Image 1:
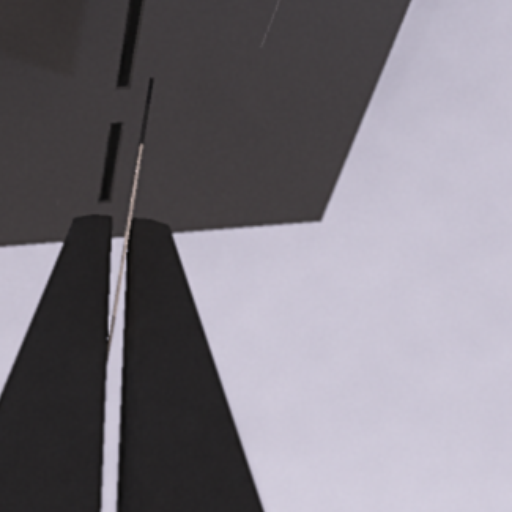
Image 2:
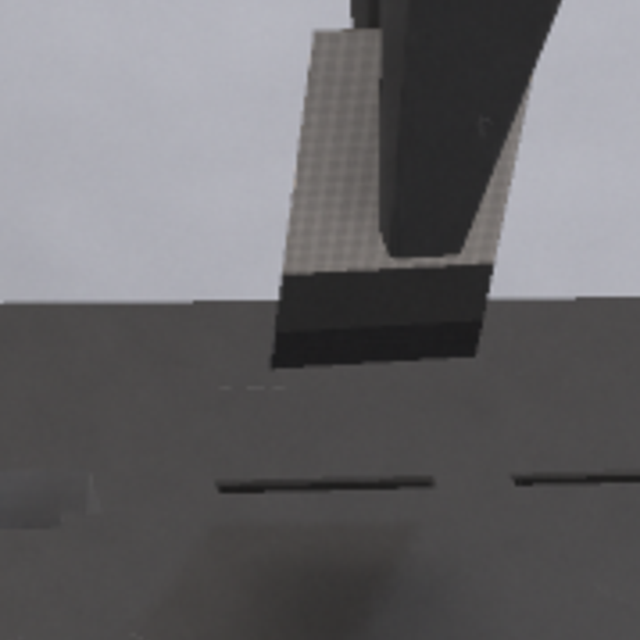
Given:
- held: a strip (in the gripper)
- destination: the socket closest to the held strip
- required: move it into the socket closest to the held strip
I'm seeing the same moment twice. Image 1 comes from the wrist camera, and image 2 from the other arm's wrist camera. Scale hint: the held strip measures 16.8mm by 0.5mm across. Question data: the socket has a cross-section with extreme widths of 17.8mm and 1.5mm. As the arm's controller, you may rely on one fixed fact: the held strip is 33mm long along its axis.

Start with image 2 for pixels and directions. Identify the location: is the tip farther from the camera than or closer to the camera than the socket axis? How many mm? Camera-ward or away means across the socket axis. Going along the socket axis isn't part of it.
farther, 0.8 mm
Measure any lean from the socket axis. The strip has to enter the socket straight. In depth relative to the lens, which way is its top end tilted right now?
Toward the lens
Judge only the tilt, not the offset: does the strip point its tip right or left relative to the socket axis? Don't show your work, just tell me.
left
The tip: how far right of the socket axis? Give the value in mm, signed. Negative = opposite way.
2.6
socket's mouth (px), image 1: (130, 40)
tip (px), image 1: (143, 127)
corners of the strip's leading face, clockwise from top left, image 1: (149, 78), (153, 79), (138, 171), (134, 171)
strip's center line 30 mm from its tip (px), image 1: (110, 338)
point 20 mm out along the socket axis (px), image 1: (159, 173)
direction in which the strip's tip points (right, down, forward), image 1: [0.16, -0.80, 0.58]
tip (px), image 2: (373, 360)
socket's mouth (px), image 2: (327, 484)
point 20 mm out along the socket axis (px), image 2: (352, 260)
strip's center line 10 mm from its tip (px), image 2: (389, 267)
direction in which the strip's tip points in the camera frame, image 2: [-0.10, 0.69, 0.72]
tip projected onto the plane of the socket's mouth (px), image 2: (358, 483)
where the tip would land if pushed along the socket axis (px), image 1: (128, 55)
